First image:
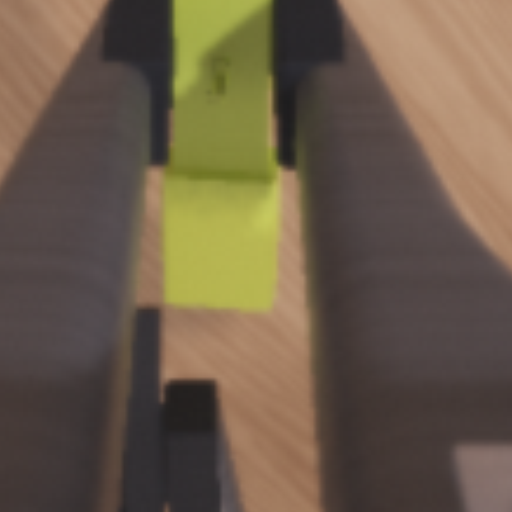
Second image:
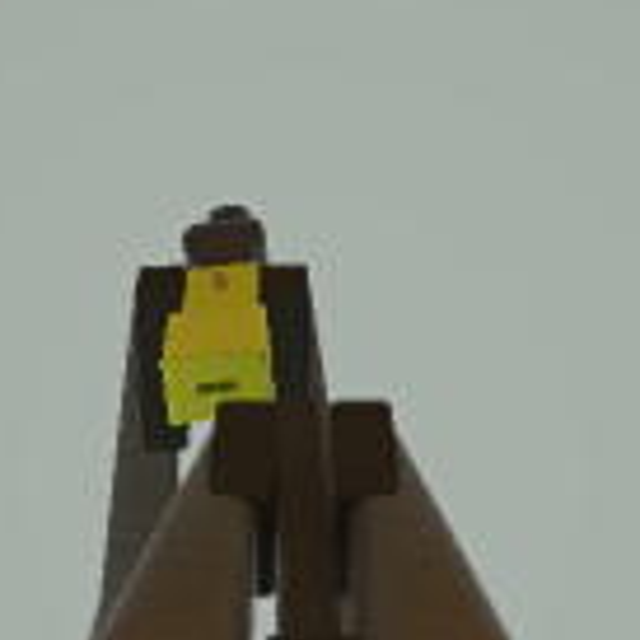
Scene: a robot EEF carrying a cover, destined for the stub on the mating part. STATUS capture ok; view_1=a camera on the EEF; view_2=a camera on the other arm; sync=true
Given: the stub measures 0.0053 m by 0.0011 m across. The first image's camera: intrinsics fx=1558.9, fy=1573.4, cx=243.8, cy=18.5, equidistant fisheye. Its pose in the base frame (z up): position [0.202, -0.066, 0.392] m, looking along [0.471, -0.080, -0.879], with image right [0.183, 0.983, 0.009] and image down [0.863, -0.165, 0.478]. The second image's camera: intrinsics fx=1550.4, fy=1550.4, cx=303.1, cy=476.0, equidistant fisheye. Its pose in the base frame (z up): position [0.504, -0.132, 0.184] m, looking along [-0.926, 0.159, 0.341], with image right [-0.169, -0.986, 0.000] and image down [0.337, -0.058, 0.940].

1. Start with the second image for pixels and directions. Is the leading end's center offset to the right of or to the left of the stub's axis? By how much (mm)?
10 mm left

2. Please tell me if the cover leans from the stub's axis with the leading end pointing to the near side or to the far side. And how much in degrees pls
0 degrees

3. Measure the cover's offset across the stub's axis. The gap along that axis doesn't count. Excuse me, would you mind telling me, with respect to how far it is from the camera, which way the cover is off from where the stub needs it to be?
Too near the camera

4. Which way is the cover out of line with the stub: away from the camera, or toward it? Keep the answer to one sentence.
It is out of line toward the camera.

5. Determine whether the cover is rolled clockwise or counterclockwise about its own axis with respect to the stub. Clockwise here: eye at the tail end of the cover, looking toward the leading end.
Clockwise

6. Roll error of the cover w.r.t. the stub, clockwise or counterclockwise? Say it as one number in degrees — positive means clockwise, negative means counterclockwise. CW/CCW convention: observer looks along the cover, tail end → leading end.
+6

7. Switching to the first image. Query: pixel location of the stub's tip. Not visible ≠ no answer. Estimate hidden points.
(139, 308)

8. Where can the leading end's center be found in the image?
(221, 288)

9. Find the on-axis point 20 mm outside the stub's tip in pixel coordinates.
(136, 167)

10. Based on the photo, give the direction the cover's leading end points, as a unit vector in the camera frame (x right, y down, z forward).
[-0.01, 0.91, 0.40]

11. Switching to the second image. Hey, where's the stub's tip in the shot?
(297, 402)

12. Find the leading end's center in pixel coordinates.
(217, 387)

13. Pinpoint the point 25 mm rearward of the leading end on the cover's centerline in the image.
(221, 323)

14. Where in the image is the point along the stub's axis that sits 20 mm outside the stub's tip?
(293, 347)

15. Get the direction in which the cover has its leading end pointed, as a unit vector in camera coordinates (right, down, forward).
[0.03, 0.42, -0.91]

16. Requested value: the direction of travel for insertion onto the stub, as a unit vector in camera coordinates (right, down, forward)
[0.03, 0.42, -0.91]

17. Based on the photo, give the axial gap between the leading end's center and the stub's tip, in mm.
2

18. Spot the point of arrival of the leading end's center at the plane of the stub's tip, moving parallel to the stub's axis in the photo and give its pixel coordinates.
(217, 394)

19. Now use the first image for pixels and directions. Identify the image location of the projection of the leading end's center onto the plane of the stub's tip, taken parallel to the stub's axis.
(221, 304)

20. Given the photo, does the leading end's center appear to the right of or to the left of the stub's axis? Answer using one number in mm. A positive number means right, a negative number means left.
+10

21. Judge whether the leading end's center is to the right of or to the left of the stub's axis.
Right
